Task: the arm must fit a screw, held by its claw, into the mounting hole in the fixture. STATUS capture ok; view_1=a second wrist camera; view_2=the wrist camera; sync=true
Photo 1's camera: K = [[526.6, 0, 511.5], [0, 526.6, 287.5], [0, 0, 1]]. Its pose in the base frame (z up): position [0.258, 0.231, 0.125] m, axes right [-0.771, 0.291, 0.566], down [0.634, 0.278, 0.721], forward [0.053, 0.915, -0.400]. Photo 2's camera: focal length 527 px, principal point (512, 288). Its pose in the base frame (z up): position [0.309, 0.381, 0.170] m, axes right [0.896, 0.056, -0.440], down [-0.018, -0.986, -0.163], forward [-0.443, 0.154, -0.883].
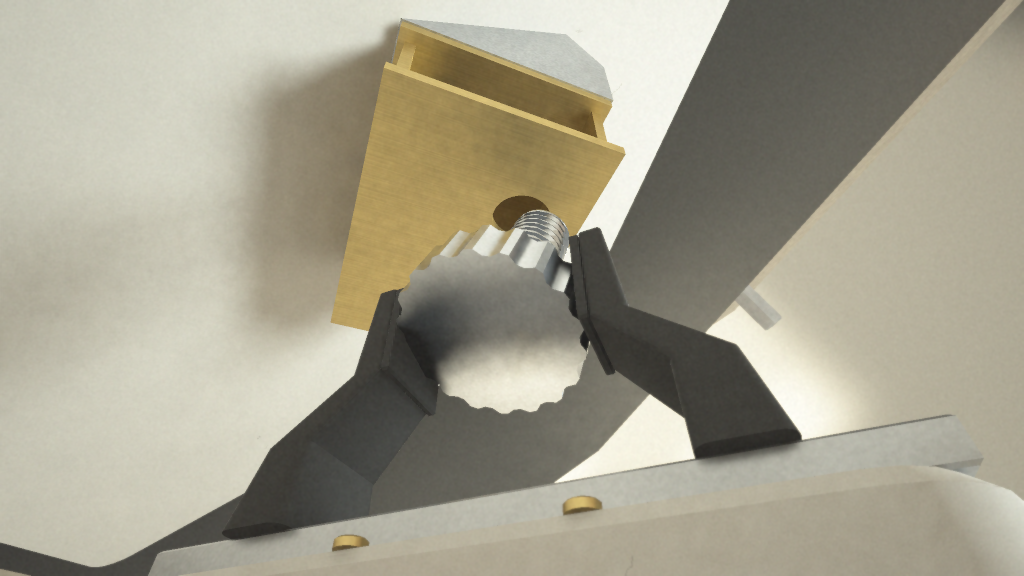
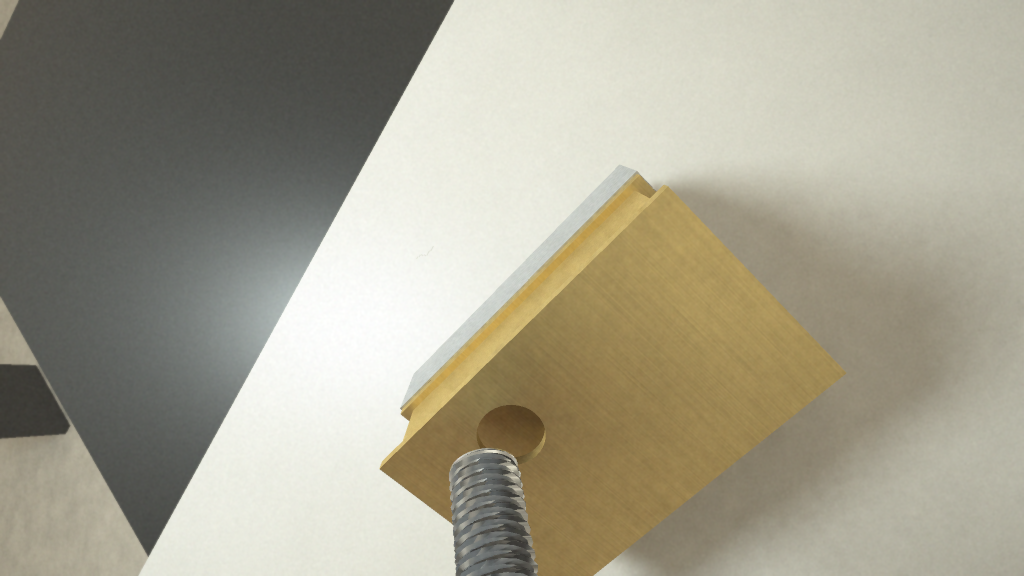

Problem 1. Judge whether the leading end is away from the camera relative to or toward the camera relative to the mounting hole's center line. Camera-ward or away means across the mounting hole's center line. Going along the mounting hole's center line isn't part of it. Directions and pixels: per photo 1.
Toward
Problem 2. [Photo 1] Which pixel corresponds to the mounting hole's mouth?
(521, 219)
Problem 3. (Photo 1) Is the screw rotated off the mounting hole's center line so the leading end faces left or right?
Right
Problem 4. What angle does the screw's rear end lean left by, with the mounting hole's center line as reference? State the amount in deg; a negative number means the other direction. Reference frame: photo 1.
14
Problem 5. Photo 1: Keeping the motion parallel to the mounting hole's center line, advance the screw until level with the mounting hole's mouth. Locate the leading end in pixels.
(539, 210)
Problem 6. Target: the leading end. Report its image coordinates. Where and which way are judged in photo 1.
(541, 235)
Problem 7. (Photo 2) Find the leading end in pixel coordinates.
(483, 468)
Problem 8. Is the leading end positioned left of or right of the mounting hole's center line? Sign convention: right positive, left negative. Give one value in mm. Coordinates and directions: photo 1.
5.4
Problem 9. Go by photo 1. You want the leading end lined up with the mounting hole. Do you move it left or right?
Left
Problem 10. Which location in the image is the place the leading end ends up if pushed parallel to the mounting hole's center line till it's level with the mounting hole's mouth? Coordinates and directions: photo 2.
(486, 439)
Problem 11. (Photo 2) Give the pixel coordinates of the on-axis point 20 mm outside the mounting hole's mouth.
(510, 489)
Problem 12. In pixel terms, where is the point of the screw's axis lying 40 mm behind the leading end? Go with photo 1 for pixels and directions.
(499, 316)
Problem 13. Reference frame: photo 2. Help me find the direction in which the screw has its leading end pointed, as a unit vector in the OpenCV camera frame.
[-0.15, -0.59, 0.79]
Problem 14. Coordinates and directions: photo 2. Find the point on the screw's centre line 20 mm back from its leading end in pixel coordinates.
(494, 556)
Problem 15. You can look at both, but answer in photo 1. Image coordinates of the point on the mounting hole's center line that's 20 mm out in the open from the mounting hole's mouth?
(522, 267)
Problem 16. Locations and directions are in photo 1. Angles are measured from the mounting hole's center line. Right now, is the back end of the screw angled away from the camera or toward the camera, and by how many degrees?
Toward the camera, 16 degrees
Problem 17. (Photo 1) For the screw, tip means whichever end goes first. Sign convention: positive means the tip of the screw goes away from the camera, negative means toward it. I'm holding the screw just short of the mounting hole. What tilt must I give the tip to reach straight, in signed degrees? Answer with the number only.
-16
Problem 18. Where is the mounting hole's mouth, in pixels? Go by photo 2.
(511, 435)
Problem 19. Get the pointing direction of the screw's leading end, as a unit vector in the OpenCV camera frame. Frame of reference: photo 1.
[0.26, -0.50, 0.83]
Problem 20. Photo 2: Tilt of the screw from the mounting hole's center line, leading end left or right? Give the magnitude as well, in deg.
Left, 9°
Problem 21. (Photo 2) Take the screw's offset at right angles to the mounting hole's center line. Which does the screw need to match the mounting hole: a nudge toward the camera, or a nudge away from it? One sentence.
It needs a nudge toward the camera.
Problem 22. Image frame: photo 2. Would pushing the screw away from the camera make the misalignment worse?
Yes
